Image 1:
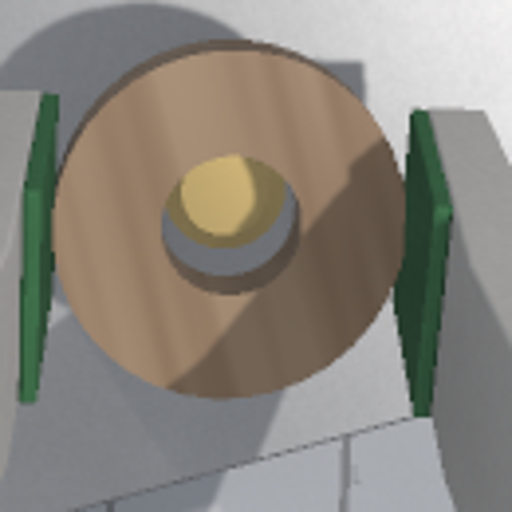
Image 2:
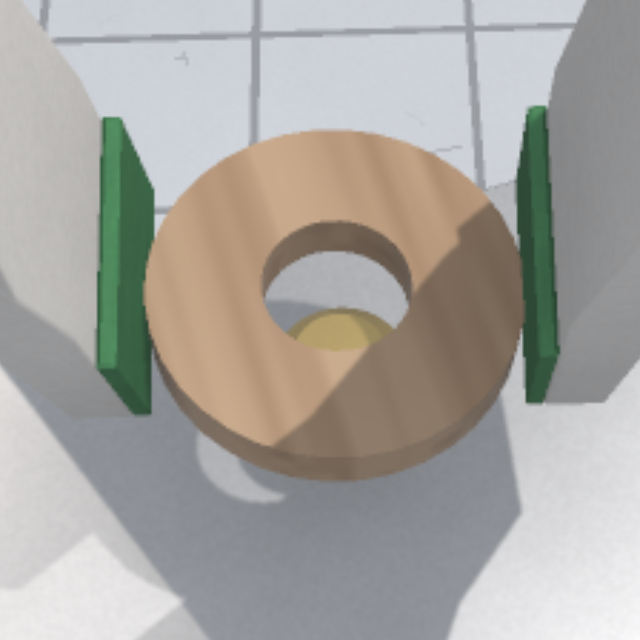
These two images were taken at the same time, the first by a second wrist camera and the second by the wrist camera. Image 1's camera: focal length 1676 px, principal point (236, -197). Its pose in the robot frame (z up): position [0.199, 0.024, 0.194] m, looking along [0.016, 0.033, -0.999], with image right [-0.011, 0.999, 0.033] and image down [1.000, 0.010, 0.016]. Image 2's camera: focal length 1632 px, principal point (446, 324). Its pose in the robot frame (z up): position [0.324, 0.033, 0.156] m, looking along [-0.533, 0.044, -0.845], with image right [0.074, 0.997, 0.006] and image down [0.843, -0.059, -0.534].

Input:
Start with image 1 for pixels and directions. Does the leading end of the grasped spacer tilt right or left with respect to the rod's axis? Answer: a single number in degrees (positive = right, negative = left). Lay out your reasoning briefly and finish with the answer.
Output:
Leading end at (226, 208)
10 mm back along its center line: (236, 242)
If it were straight, that would be at (229, 236)
The difference has a component of 7.5 px right
At about 10.75 px/mm, that's 7.5 / 10.75 = 0.7 mm
Its rear end leans asin(0.7 / 10) = 4° that way, so its leading end points left
Answer: -4
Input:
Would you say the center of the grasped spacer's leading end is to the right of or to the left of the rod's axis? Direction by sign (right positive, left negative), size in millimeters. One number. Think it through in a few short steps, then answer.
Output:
Leading end at (226, 208), rod at (224, 191)
Gap along the axis ≈ 6.9 mm
Pushed straight on, it lands at (224, 191)
Its miss has a component of 0.0 px left
Scale that way ≈ 9.7 px/mm
Offset = 0.0 / 9.7 = 0.0 mm
Answer: 0.0
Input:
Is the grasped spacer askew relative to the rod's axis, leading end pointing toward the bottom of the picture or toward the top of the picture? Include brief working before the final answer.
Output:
Leading end at (226, 208)
10 mm back along its center line: (236, 242)
If it were straight, that would be at (229, 236)
The difference has a component of 6.2 px toward the bottom of the picture
At about 10.71 px/mm, that's 6.2 / 10.71 = 0.6 mm
Its rear end leans asin(0.6 / 10) = 3° that way, so its leading end points toward the top of the picture
Answer: up
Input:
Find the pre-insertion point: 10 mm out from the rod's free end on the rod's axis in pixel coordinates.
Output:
(227, 217)
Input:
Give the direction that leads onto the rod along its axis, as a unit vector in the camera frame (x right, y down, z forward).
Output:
[-0.03, -0.02, 1.00]
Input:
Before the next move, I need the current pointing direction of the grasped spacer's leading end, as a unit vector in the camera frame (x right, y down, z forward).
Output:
[-0.10, -0.07, 0.99]
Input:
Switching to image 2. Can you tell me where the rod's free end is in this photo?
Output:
(339, 352)
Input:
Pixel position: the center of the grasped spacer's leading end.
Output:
(335, 313)
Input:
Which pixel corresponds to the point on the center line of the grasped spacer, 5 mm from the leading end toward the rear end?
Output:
(336, 286)
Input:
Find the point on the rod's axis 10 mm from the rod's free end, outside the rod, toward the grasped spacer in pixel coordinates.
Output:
(334, 295)
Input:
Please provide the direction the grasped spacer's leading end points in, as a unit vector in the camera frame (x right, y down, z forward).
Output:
[-0.08, 0.49, 0.87]
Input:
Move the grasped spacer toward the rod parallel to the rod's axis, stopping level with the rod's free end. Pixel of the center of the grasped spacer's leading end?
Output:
(339, 352)
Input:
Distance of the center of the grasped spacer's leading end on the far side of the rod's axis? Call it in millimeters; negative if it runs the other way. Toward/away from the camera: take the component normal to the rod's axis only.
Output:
0.1
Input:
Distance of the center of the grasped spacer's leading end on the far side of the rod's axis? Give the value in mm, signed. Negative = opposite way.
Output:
0.1
